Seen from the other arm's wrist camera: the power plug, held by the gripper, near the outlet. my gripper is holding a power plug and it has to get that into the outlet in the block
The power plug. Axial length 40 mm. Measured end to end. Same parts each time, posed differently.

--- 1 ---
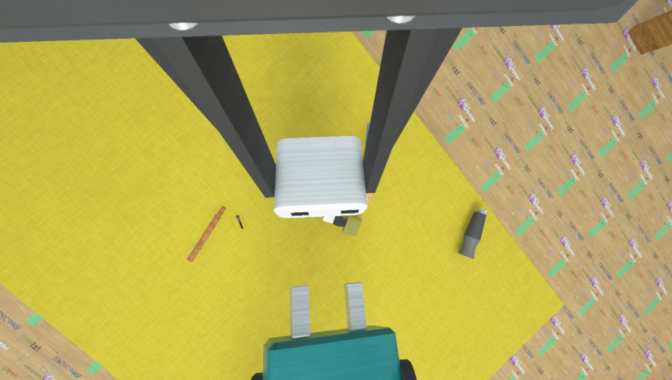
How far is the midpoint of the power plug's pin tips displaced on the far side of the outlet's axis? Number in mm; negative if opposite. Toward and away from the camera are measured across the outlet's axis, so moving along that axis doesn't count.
-2.1

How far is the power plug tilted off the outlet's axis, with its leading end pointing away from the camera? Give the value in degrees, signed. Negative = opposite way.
0

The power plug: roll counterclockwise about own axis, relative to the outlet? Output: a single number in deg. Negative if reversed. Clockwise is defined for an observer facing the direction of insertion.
-19
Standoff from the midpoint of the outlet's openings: 29.9 mm

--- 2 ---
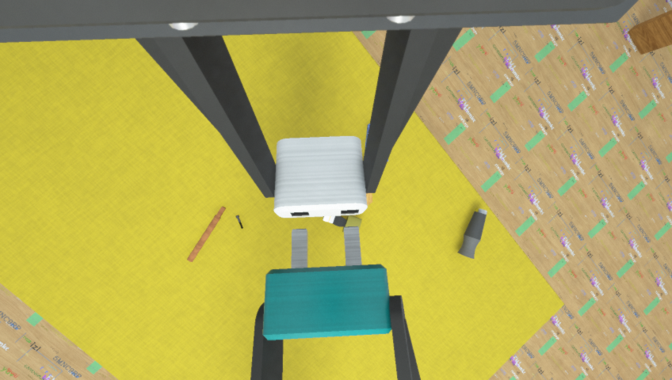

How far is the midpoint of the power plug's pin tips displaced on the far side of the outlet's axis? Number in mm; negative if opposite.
-0.1

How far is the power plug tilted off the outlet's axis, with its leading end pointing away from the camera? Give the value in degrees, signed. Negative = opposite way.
0

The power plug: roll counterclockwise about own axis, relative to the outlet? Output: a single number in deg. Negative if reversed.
0
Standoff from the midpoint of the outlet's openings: 7.0 mm

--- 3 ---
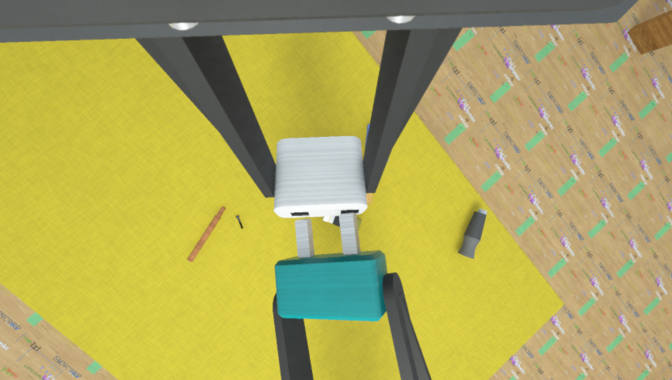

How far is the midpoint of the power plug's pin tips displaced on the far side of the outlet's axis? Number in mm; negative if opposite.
+0.3

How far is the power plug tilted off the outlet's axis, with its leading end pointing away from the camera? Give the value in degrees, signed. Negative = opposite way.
-14

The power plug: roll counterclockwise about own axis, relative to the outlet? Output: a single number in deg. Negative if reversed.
+26
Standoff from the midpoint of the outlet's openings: 1.6 mm
